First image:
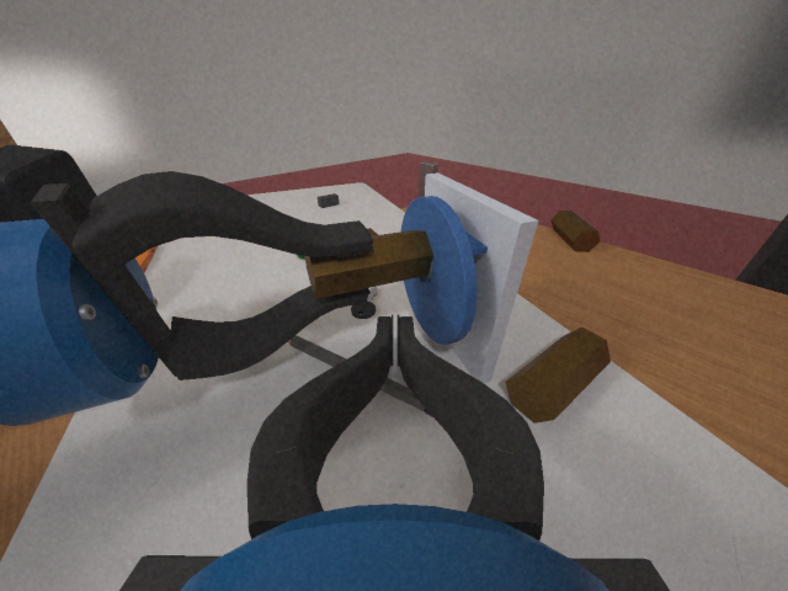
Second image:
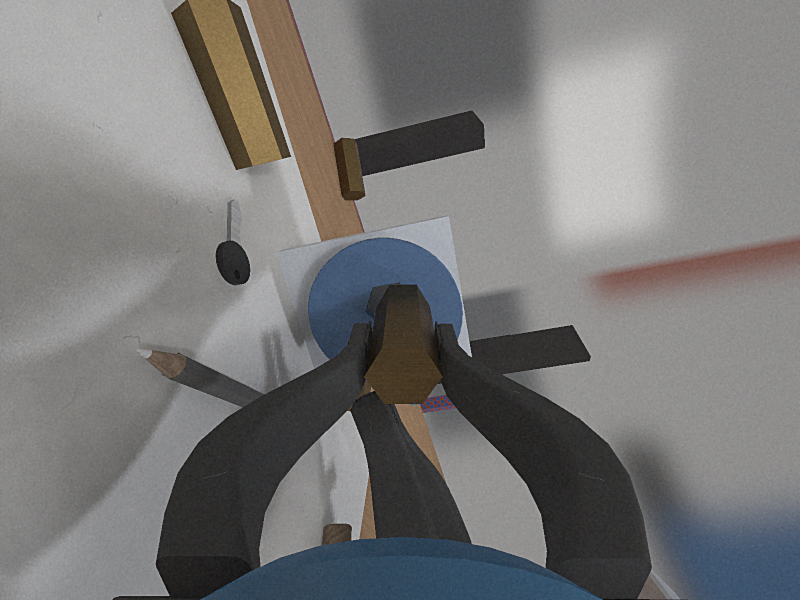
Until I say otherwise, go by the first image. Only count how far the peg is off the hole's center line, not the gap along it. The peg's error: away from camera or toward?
Toward the camera.
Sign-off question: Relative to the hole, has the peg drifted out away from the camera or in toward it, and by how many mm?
In toward the camera, 3.5 mm
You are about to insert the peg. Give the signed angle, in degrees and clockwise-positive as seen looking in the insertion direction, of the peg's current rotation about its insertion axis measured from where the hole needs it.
+11°
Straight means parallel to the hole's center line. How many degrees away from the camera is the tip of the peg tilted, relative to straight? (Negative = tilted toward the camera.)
5°
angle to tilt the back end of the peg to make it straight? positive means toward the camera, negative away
-5°
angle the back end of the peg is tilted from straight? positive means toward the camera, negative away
+5°
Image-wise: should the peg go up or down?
Down
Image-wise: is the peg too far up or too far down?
Too far up
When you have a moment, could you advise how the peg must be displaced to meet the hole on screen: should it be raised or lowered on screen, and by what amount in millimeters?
Lowered, 5.1 mm
